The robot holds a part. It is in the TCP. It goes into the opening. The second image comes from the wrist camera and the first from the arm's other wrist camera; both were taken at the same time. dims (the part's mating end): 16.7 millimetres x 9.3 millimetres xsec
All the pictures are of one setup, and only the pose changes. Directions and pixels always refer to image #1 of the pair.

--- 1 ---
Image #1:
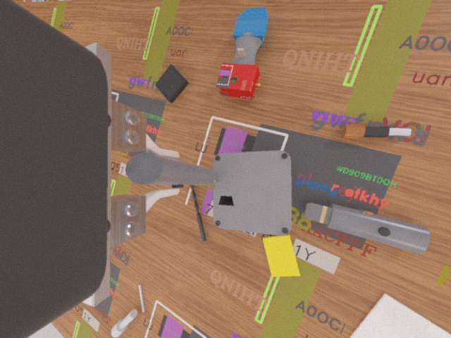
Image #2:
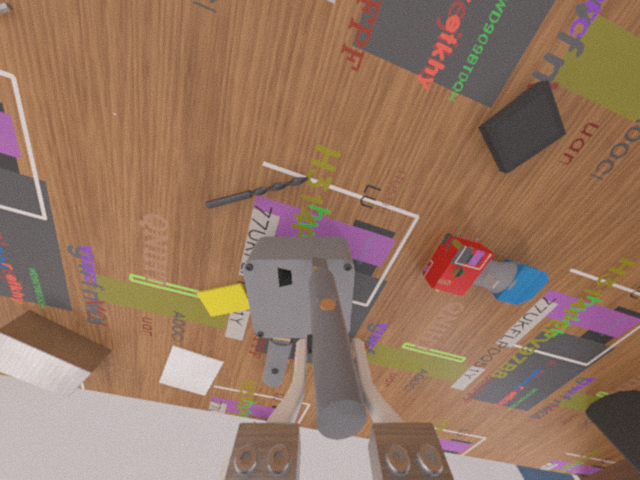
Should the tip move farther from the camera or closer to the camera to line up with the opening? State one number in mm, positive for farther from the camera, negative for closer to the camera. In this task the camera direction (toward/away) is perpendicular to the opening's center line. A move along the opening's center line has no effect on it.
-6
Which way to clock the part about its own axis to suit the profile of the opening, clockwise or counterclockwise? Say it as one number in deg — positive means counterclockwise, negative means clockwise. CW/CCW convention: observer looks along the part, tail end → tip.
0
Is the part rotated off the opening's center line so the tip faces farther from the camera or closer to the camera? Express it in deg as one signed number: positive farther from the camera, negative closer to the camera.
1
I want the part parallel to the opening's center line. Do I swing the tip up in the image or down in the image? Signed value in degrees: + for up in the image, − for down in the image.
4

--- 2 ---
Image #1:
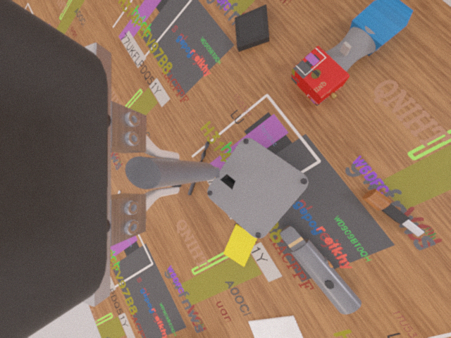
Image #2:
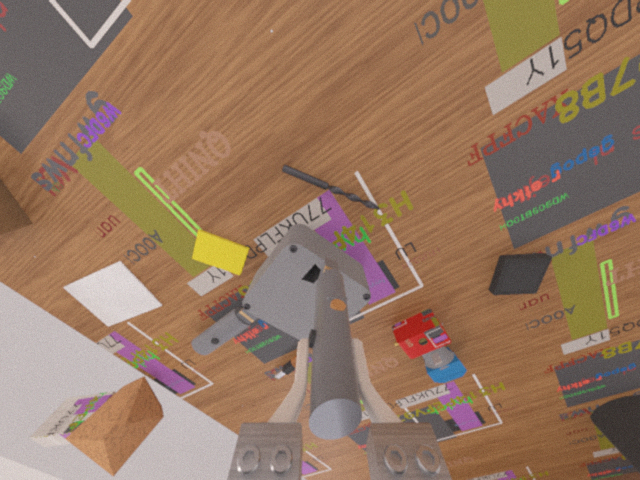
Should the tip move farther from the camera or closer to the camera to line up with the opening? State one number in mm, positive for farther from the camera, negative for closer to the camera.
-11
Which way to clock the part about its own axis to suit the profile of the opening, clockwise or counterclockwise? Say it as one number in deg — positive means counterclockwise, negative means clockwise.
-23
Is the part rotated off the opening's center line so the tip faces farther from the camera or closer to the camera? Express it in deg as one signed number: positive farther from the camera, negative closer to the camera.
0
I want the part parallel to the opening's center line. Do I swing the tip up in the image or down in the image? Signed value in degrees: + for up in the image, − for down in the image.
0
